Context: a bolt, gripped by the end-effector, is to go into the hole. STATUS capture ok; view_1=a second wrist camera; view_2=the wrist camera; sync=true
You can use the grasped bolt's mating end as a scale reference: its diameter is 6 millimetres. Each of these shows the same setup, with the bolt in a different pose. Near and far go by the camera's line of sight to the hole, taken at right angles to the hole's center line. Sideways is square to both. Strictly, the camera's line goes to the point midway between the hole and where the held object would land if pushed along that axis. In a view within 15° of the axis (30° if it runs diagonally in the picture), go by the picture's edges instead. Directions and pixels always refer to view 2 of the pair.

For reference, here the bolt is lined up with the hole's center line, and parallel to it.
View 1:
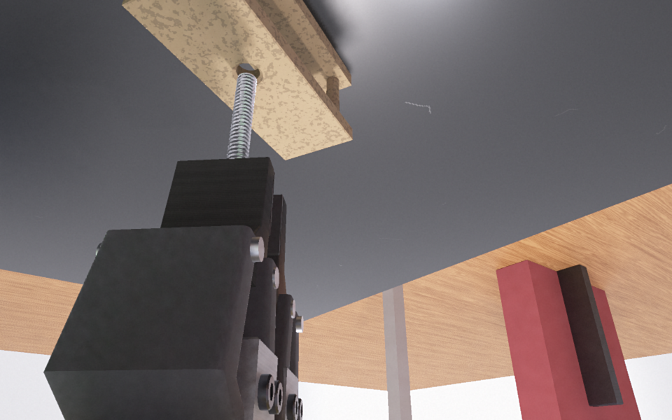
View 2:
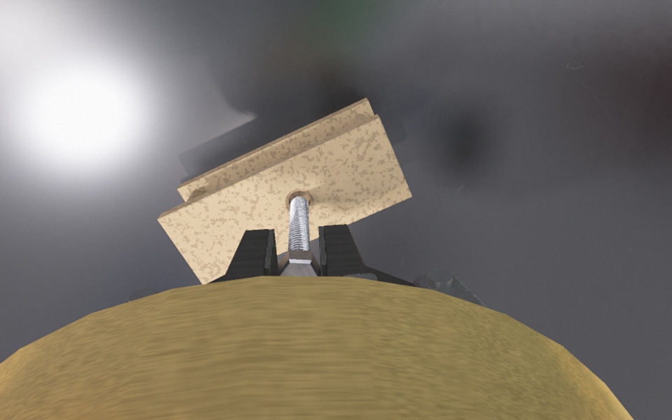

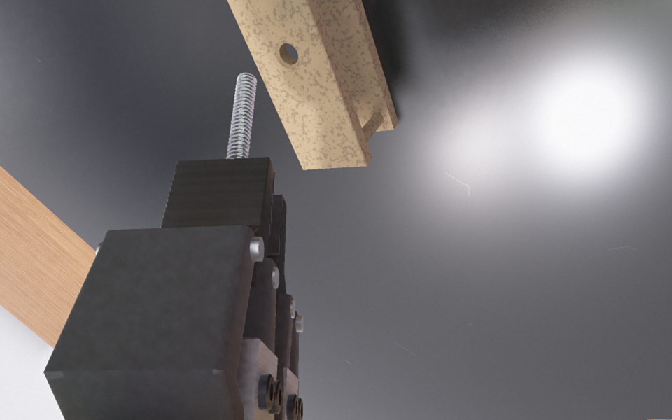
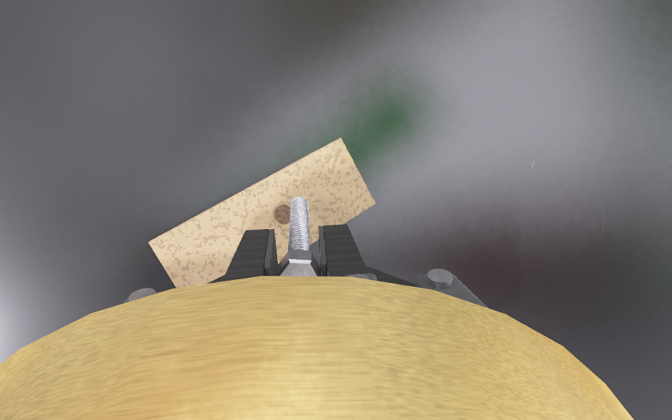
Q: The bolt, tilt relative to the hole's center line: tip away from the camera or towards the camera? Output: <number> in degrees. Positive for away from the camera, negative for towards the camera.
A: 22
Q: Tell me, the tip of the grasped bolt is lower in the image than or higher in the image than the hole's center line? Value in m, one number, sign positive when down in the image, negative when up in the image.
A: -0.0024
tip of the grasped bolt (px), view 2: [299, 204]

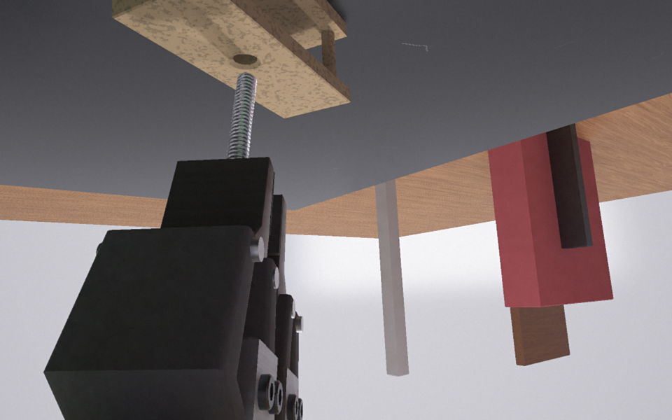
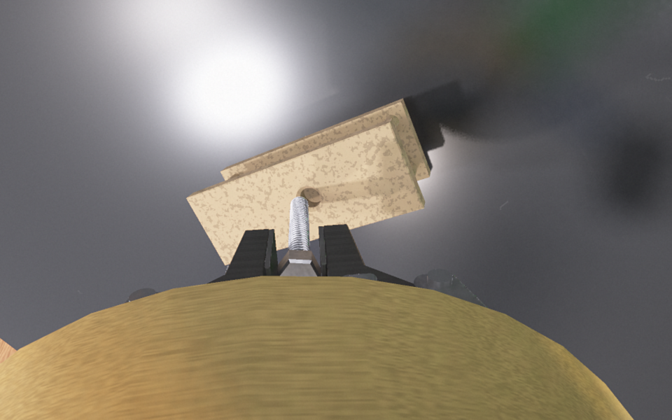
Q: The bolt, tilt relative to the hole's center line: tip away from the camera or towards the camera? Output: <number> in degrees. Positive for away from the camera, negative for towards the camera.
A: 12
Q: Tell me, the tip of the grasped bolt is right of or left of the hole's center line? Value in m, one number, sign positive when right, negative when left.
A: -0.0016
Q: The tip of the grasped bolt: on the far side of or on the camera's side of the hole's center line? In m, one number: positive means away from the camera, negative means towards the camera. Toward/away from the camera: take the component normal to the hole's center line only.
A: 0.0012
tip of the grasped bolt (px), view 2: [299, 204]
